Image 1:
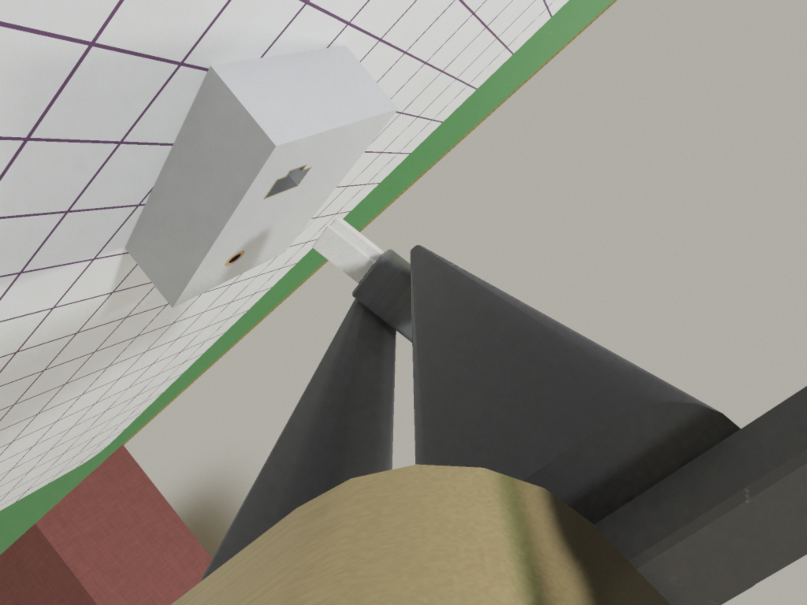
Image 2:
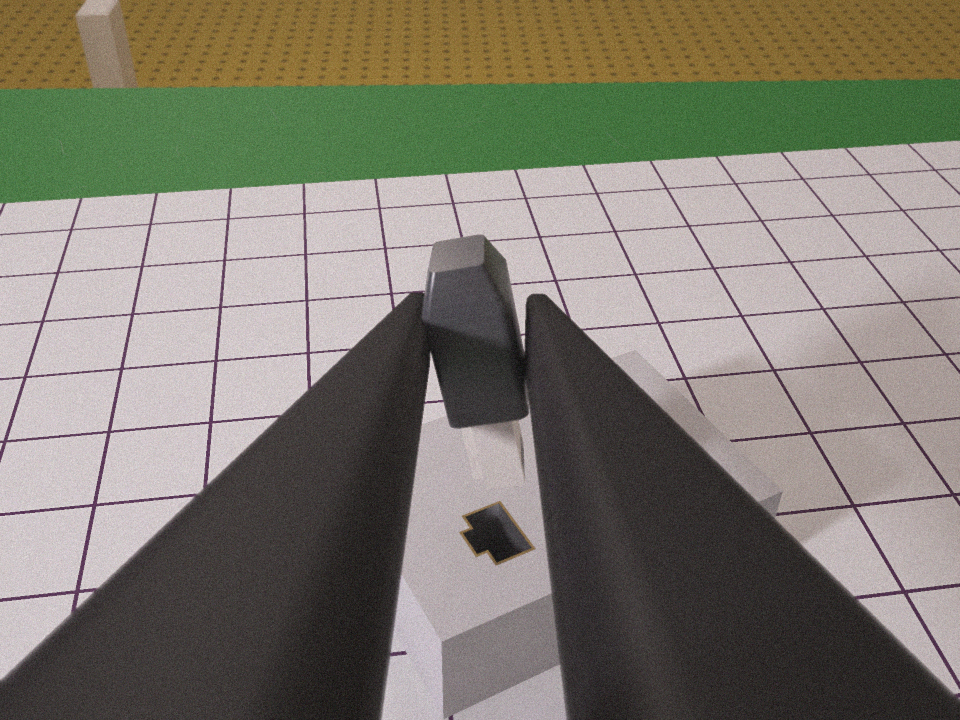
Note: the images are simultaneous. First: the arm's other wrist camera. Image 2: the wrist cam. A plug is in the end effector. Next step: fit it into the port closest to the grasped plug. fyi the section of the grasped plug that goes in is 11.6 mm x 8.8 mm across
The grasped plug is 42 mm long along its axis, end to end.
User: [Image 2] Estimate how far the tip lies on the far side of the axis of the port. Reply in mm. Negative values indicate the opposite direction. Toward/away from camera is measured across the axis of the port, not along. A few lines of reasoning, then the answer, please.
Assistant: Image 2: tip at [505, 467], port at [498, 532]
Image 1: tip at [325, 234], port at [287, 182]
Let g be the gap along the axis, d the offset away from image 2's camera, and s the offset to the right in image 2
s ≈ 1.0 mm
In image 2 it looks 11.1 mm out along the axis: 0.66 g + 0.75 d = 11.1
In image 1 it looks 15.8 mm out along the axis: 0.95 g + 0.29 d + 0.07 s = 15.8
Solving: g = 16.5 mm, d = 0.3 mm
=> 0.3
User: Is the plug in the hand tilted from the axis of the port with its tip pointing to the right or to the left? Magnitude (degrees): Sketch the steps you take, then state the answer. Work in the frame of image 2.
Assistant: Tip at [505, 467]
30 mm back along its center line: [472, 318]
If it were straight, that would be at [510, 328]
The difference has a component of 38.6 px to the left
At about 6.44 px/mm, that's 38.6 / 6.44 = 6.0 mm
Its back end leans asin(6.0 / 30) = 12° that way, so its tip points to the right
=> 12° right
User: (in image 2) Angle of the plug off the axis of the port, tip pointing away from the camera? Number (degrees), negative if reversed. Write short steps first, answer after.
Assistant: If it were straight, the plug would be seen about 45° from end-on
It's seen about 52° from end-on
Its back end leans 52 - 45 = 7° further from the camera, so its tip points nearer to the camera
=> -7
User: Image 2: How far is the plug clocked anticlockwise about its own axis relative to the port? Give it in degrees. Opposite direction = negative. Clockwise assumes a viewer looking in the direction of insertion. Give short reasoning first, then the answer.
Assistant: Across its tip, its midline runs from [480, 470] to [530, 463]
Matched to the port, that would run from [483, 477] to [527, 456]
So it's rolled about 28° clockwise
=> -28
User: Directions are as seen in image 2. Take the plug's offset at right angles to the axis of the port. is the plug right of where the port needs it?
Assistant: yes
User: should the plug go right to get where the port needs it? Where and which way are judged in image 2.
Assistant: no
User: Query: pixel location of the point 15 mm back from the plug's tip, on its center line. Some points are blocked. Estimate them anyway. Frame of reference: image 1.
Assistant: [370, 270]
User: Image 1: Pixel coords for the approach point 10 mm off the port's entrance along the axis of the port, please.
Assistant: [311, 212]
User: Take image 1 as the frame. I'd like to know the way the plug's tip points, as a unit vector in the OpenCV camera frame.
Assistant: [-0.78, -0.62, -0.03]
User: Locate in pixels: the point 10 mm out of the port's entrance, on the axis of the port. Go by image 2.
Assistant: [499, 494]
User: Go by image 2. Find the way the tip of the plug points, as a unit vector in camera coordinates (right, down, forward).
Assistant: [0.19, 0.83, 0.52]
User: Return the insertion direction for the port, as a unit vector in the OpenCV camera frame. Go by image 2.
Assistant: [-0.01, 0.78, 0.63]
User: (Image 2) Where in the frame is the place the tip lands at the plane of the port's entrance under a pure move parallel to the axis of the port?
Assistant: [503, 530]
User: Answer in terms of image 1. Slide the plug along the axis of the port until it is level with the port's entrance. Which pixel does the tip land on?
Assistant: [285, 185]
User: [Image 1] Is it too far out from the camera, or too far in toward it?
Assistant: Too far out from the camera, 0.6 mm.
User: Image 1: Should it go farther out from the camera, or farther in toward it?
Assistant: Farther in toward the camera, 0.6 mm.
